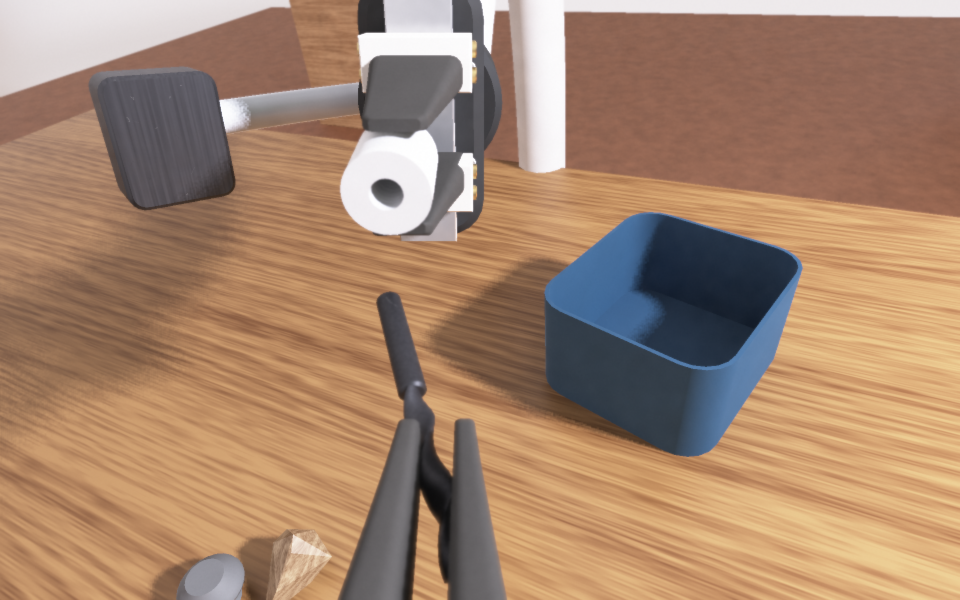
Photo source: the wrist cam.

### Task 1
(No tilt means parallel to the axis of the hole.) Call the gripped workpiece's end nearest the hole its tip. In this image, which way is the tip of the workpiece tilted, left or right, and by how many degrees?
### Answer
Left, 16.5 degrees

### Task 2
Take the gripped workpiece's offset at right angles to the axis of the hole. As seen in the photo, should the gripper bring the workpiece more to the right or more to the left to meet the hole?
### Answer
It should bring it more to the left.

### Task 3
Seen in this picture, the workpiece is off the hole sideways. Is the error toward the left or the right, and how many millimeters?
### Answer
Toward the right, 6 mm

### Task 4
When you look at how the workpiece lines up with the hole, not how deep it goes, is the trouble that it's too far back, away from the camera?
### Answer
Yes

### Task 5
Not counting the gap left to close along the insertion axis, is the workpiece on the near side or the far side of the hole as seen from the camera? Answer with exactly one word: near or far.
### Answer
far

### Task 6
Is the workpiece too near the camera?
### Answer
No
